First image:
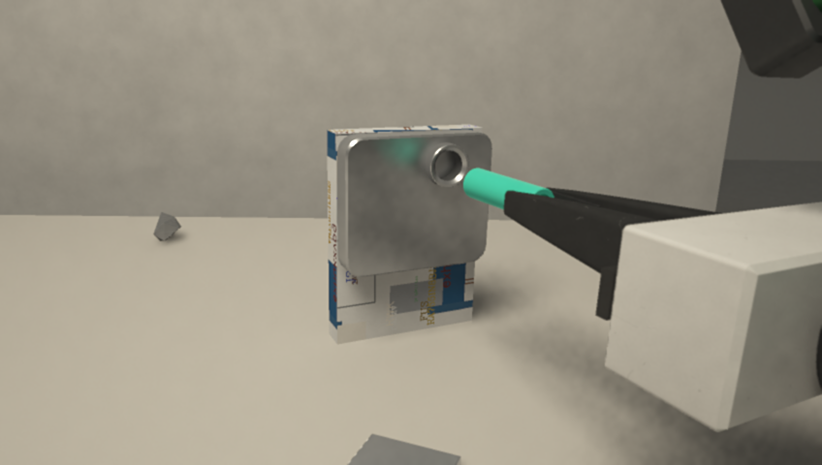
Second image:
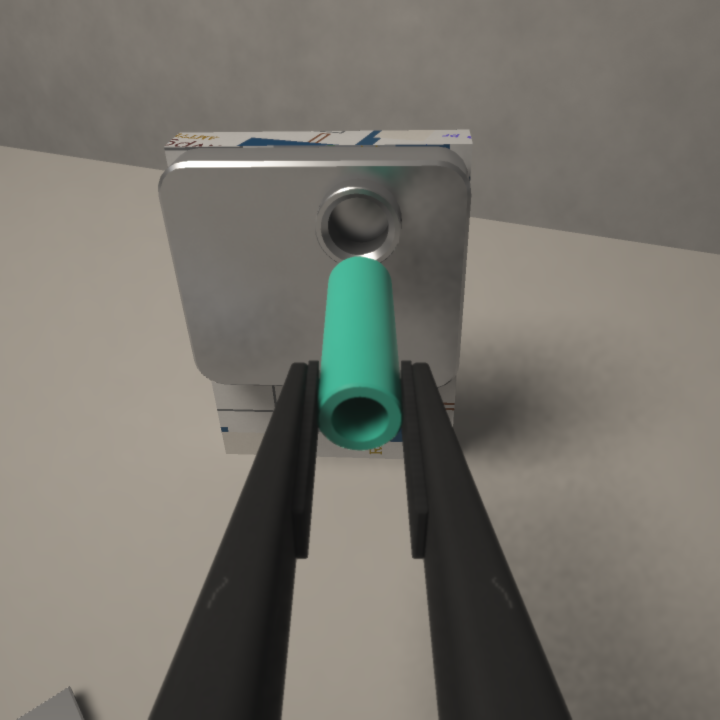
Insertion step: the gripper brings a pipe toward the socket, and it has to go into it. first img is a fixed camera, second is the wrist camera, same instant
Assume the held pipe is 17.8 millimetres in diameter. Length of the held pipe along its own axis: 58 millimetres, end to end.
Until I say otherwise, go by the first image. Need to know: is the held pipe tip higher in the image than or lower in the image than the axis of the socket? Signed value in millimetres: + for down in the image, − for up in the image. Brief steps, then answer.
Tip at (476, 183), socket at (450, 166)
Gap along the axis ≈ 26.9 mm
Pushed straight in, it lands at (453, 174)
Its miss has a component of 6.1 px down in the image
Scale that way ≈ 1.64 px/mm
Offset = 6.1 / 1.64 = 3.7 mm
Answer: 3.7
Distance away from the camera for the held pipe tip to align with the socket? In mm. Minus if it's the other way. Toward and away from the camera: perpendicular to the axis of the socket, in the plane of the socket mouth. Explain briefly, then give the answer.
The first image: tip at (476, 183), socket at (450, 166)
The second image: tip at (360, 285), socket at (357, 229)
Let g be the gap along the axis, d the offset away from the first image's camera, and s the offset downward in the first image
s ≈ 3.7 mm
In the first image it looks 17.4 mm out along the axis: 0.51 g + 0.86 d - 0.01 s = 17.4
In the second image it looks 3.6 mm across the axis (right is positive): 0.99 d - 0.17 s = 3.6
Solving: g = 27.0 mm, d = 4.3 mm
Answer: -4.3
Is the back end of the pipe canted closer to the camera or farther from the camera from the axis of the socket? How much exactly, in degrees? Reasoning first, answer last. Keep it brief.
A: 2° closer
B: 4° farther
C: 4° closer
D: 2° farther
If it were straight, the pipe would be seen about 33° from end-on
It's seen about 37° from end-on
Its back end leans 37 - 33 = 4° farther from the camera, so its tip points closer to the camera
Answer: B
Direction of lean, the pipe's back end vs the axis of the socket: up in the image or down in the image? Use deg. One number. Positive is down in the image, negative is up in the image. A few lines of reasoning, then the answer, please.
Tip at (476, 183)
20 mm back along its center line: (496, 190)
If it were straight, that would be at (494, 190)
The difference has a component of 1.2 px up in the image
At about 1.81 px/mm, that's 1.2 / 1.81 = 0.7 mm
Its back end leans asin(0.7 / 20) = 2° that way, so its tip points down in the image
Answer: -2
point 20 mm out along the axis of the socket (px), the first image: (466, 172)
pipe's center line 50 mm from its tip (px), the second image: (360, 394)
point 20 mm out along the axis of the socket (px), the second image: (352, 257)
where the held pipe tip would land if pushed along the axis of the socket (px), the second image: (366, 244)
